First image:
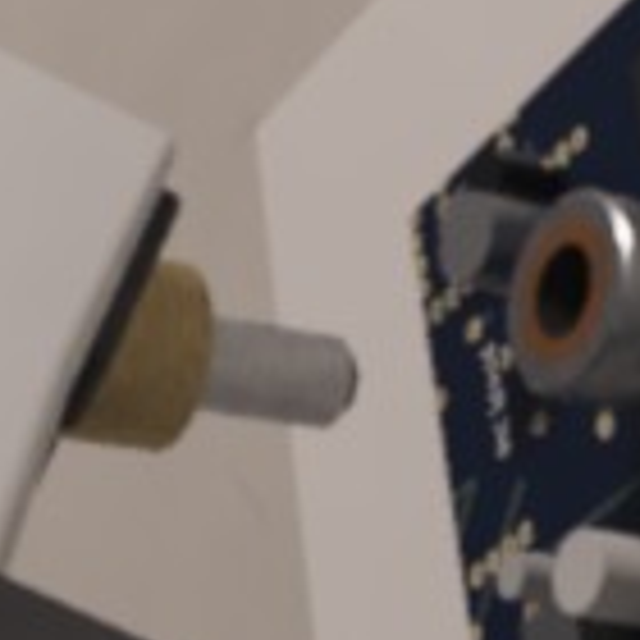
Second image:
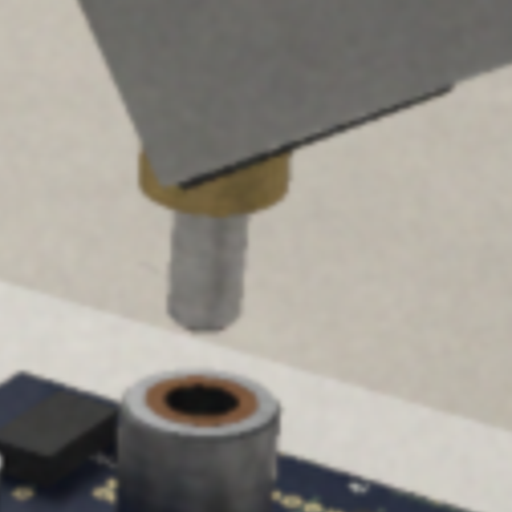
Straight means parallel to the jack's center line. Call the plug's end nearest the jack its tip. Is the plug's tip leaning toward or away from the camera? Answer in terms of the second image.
It's leaning away from the camera.
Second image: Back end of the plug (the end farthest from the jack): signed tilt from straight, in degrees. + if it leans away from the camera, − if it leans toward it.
-3°
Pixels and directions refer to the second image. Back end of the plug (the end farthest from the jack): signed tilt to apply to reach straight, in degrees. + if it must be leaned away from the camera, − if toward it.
3°
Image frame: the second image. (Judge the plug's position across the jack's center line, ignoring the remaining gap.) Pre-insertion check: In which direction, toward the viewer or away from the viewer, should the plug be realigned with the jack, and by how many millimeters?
Away from the viewer, 9 mm
